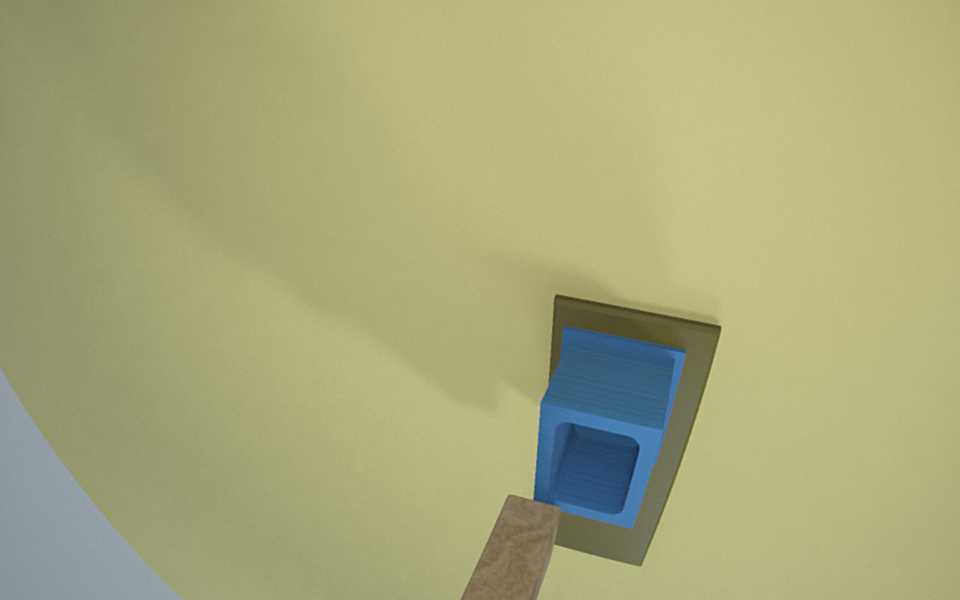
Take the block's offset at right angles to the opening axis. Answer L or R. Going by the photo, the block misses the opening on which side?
L
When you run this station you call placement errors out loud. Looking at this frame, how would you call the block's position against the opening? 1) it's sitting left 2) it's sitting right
1
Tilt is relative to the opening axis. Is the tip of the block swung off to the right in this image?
No.
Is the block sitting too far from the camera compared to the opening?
Yes
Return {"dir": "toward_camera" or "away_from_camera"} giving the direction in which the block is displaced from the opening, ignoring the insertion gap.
{"dir": "away_from_camera"}
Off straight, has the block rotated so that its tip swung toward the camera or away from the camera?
Away from the camera
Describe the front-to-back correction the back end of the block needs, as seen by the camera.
Leaning away from the camera
